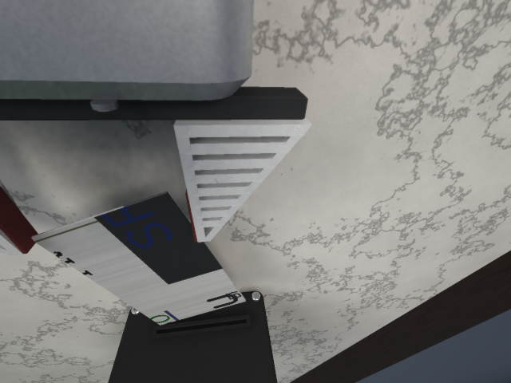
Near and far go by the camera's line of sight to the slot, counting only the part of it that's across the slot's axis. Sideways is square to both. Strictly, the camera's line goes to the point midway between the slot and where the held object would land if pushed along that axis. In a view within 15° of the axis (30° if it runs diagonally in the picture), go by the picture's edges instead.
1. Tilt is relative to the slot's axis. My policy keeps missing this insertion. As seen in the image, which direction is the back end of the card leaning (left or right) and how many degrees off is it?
Left, 19 degrees
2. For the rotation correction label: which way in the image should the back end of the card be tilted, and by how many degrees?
Right, 19°
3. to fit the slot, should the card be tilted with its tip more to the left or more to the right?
left
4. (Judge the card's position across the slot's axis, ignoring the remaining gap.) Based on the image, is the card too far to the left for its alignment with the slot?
No
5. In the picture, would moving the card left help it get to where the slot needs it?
Yes
